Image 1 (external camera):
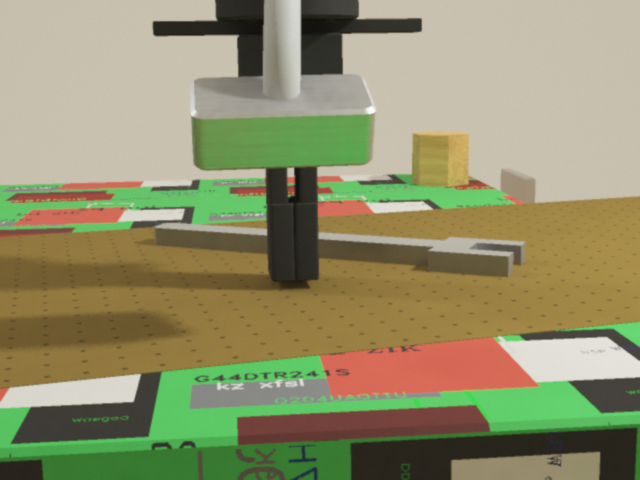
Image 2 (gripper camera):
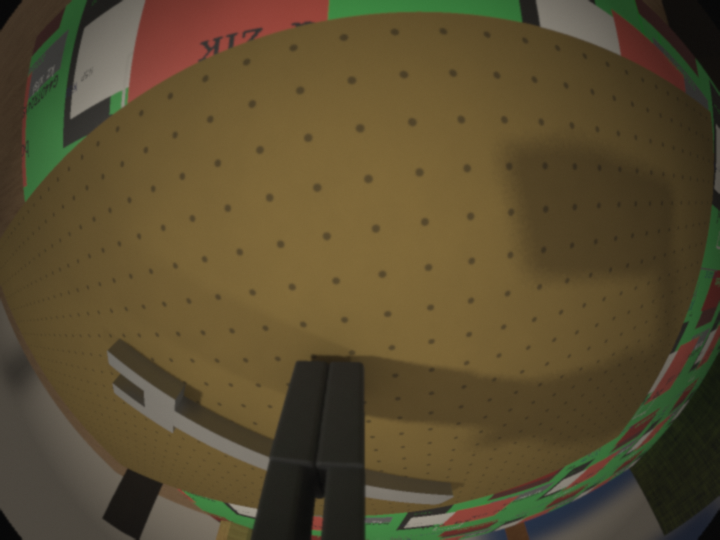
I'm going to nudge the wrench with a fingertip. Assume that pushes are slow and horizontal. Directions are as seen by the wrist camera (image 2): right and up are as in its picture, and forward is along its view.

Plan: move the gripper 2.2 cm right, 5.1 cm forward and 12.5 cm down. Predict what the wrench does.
It slides, and turns clockwise by about 25° (seen from above).
